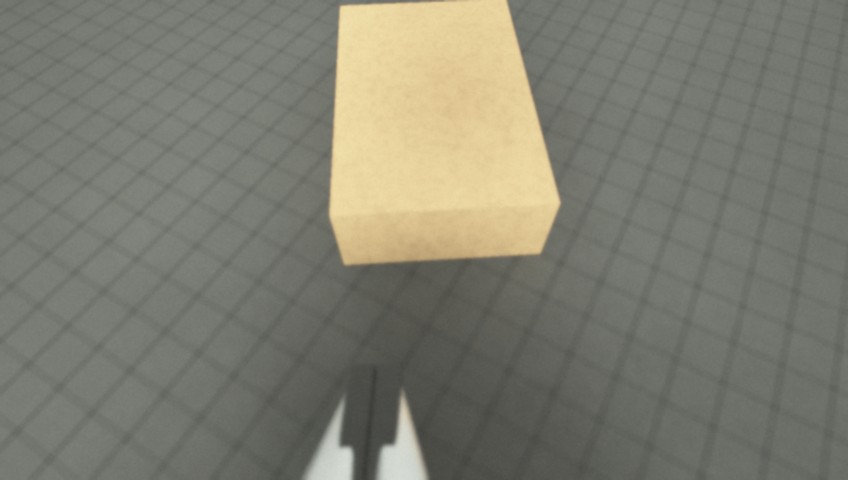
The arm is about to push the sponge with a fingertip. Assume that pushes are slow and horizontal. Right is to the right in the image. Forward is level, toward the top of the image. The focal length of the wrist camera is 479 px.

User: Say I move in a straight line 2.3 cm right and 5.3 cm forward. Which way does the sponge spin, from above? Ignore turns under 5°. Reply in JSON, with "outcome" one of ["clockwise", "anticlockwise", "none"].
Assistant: {"outcome": "anticlockwise"}
